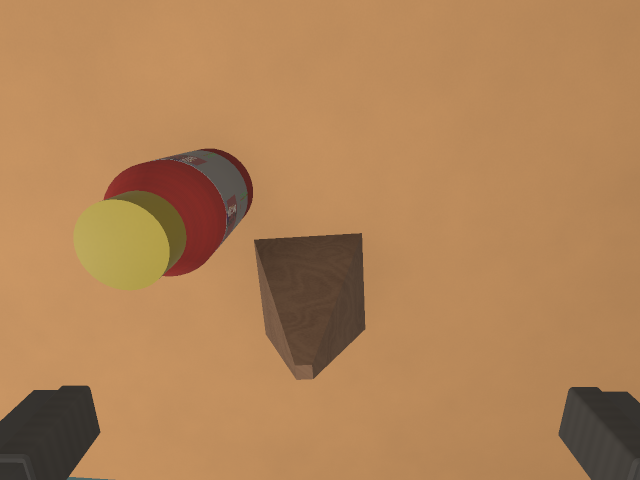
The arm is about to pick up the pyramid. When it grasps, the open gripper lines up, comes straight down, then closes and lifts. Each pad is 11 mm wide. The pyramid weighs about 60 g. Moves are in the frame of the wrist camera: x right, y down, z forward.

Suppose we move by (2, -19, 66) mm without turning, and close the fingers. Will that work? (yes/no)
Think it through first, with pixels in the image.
Open fingertips: (197, 290) and (464, 289)
Their height above the table: 56 mm
Way in: clear.
Between the pads: nothing. They close 7 mm to the side of it.
Answer: no

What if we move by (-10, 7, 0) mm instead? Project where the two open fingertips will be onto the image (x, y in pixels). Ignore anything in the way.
(53, 438) and (517, 441)
